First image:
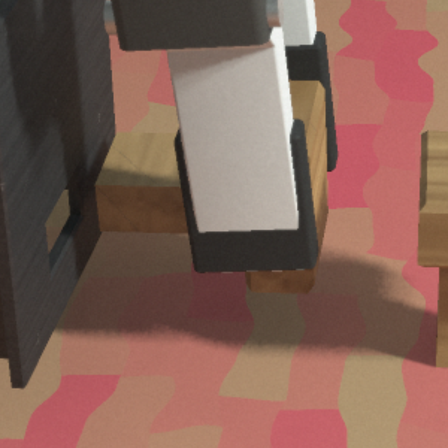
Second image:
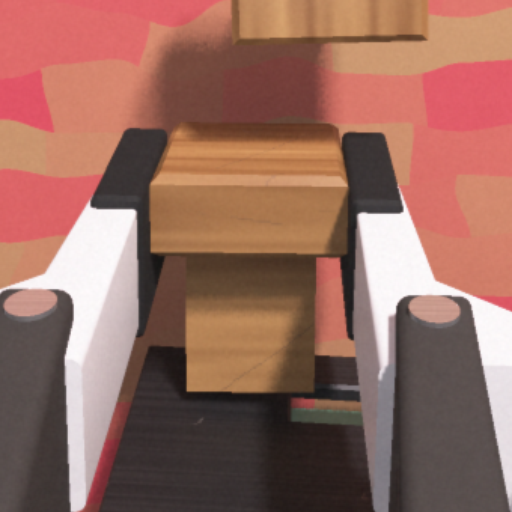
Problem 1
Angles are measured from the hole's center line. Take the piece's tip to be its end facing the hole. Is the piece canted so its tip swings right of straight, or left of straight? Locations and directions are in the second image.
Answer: Right
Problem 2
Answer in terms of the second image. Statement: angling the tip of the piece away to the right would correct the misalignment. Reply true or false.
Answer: false
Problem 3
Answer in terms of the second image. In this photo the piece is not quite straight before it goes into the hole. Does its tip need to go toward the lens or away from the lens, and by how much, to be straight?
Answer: Toward the lens, 2°
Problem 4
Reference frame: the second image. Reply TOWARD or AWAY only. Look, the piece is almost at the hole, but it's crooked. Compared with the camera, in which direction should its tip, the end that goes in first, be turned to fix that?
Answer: TOWARD
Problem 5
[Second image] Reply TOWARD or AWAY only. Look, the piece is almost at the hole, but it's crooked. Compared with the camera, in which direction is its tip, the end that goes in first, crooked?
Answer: AWAY
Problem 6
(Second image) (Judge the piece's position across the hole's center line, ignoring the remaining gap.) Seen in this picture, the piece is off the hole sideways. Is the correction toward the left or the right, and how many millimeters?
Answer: Toward the right, 15 mm
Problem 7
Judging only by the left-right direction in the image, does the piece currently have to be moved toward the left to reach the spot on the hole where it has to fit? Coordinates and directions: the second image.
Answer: No
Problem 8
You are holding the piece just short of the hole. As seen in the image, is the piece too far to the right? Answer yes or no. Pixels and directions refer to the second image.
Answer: No
